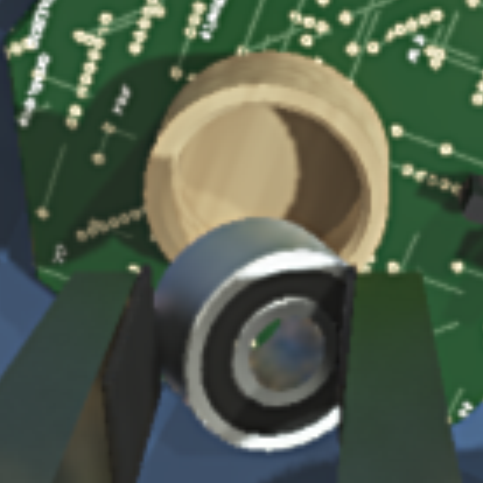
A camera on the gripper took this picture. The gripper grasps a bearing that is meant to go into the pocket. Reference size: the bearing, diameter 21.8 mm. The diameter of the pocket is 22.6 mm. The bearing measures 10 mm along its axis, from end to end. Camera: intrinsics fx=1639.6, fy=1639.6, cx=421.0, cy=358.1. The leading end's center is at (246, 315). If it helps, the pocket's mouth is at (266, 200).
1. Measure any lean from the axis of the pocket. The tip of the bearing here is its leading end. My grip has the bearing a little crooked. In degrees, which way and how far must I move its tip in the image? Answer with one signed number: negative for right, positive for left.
-26.6°
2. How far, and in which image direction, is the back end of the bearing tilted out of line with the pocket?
26.6° to the right
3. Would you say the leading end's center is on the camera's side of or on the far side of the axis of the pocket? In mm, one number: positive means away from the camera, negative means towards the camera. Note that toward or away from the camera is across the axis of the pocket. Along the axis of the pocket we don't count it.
2.3
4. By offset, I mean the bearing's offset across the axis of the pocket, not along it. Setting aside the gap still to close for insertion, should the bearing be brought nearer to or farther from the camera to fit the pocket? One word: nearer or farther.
nearer
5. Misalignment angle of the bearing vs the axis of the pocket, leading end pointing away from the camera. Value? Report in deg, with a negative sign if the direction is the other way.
9.8
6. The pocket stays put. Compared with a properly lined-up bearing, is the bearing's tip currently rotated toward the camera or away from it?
The tip is rotated 9.8° away from the camera.
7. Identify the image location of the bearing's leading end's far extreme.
(235, 408)
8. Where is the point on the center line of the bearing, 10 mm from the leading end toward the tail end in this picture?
(285, 351)
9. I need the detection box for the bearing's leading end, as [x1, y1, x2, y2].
[148, 217, 339, 408]
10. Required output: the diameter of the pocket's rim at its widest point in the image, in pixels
193 px
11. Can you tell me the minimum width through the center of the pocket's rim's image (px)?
174 px
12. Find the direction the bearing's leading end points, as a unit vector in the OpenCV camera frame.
[-0.47, -0.39, 0.79]
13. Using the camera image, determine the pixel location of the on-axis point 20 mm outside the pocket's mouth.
(250, 276)
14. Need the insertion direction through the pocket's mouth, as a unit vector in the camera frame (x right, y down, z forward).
[0.00, -0.49, 0.87]
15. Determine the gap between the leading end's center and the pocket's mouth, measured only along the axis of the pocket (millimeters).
24.3 mm
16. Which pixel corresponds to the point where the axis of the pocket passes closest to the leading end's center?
(246, 295)
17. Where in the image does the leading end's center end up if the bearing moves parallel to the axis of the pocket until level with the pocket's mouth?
(265, 218)
